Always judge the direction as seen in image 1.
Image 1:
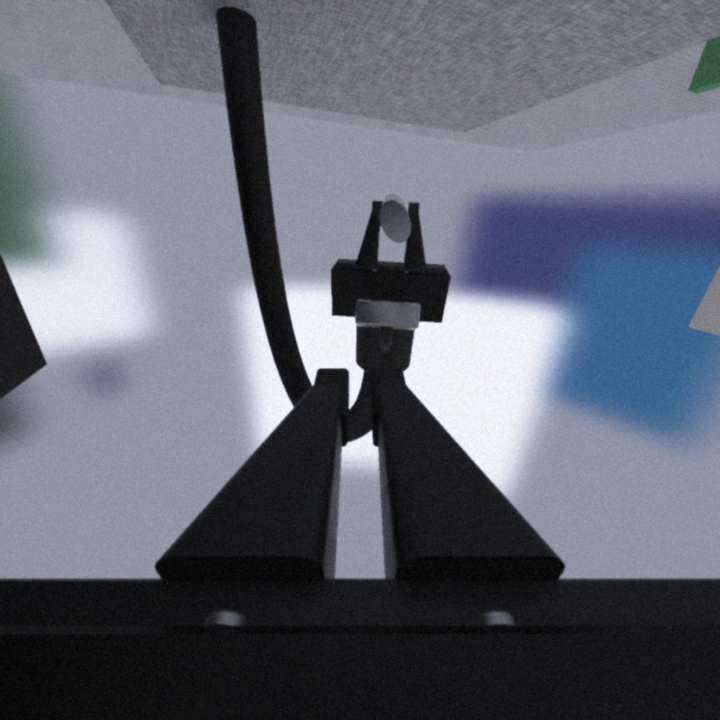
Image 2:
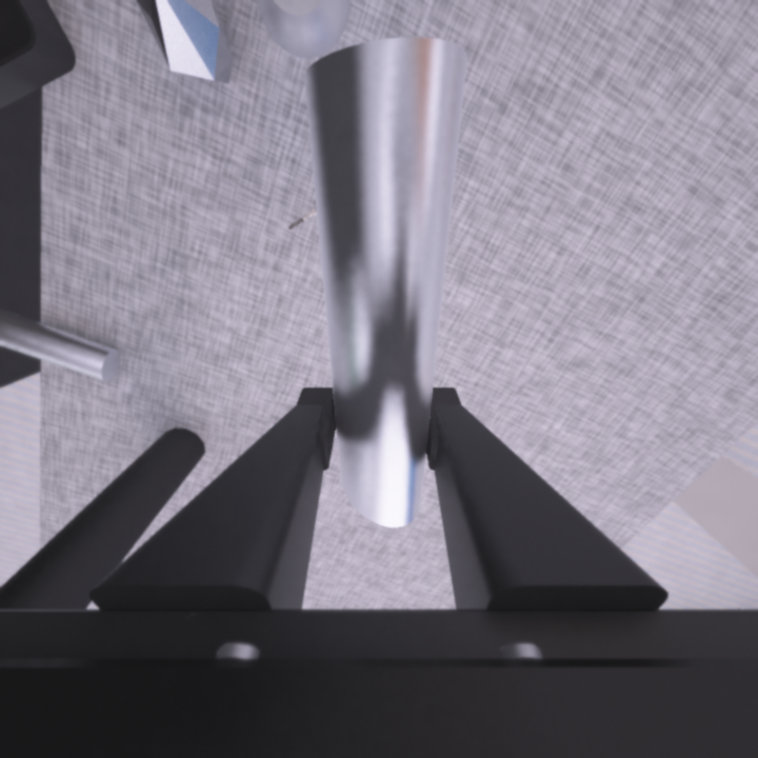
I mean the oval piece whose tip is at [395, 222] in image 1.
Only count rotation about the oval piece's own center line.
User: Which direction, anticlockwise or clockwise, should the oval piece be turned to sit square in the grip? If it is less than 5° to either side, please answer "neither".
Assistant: Clockwise
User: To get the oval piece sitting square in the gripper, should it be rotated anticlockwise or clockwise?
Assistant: Clockwise
